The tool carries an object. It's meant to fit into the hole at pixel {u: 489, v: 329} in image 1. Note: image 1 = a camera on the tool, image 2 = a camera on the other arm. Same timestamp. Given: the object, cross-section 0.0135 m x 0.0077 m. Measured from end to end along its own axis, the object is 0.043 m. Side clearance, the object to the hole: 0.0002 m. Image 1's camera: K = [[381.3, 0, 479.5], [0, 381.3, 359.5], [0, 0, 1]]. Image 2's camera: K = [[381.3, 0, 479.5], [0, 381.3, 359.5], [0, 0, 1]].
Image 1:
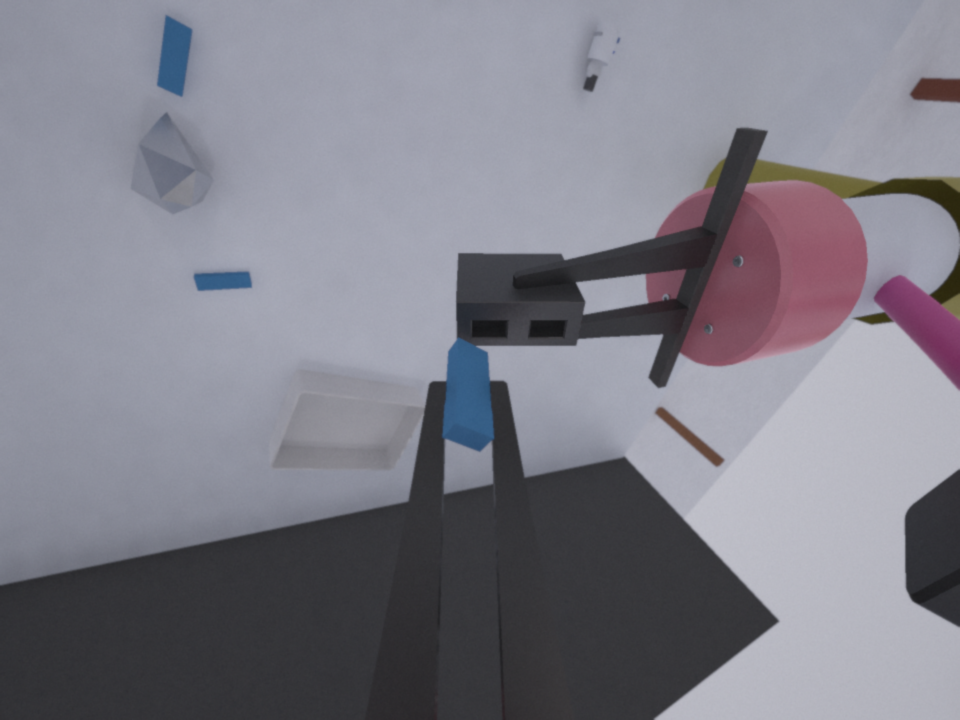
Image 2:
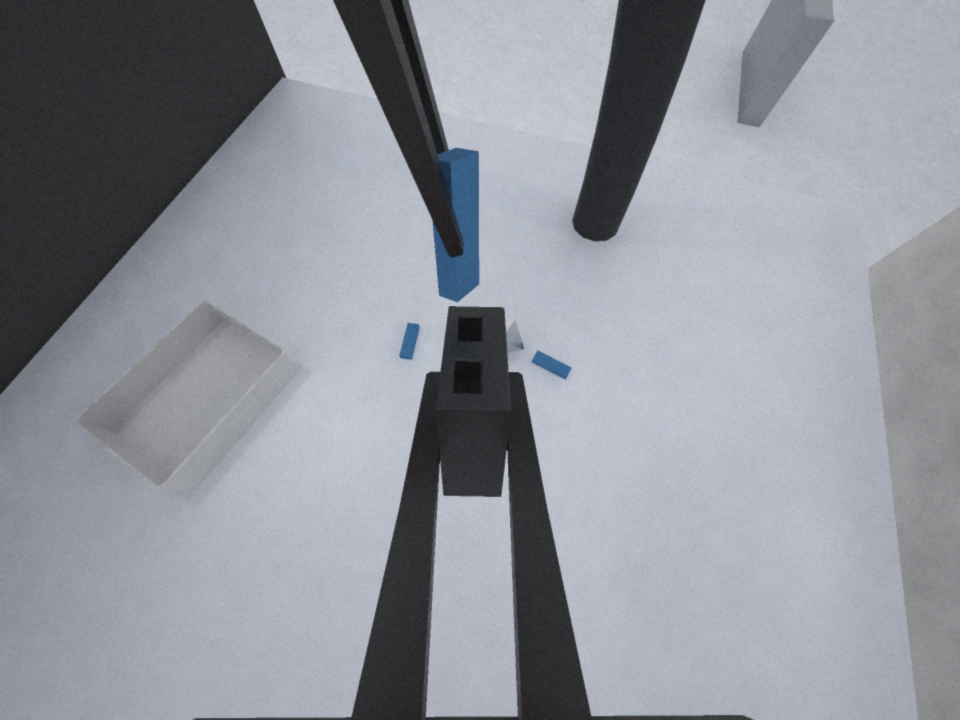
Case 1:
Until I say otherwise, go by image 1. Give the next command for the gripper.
Roll the object 32 degrees counterclockwise, as seen from its back end. Shift the object 0.87 cm right and 0.33 cm to the near side. Then slide it straight in.
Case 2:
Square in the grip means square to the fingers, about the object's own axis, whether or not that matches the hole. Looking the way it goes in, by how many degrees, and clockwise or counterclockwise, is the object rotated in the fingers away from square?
It's rotated 32° clockwise away from square.
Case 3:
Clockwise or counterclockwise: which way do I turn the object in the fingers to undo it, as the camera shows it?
counterclockwise
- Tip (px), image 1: (468, 351)
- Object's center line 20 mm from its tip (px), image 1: (468, 386)
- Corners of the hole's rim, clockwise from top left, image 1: (472, 321), (507, 321), (505, 338), (472, 338)
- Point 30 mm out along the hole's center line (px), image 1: (493, 378)
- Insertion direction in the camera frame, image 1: [-0.03, -0.61, 0.79]
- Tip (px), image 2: (459, 290)
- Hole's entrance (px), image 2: (469, 327)
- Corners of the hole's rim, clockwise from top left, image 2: (458, 315), (481, 316), (481, 340), (456, 339)
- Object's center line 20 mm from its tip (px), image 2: (457, 234)
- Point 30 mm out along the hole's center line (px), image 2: (469, 246)
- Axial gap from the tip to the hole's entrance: 0.97 cm
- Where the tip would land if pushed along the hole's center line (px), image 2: (460, 313)
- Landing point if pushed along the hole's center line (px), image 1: (468, 337)
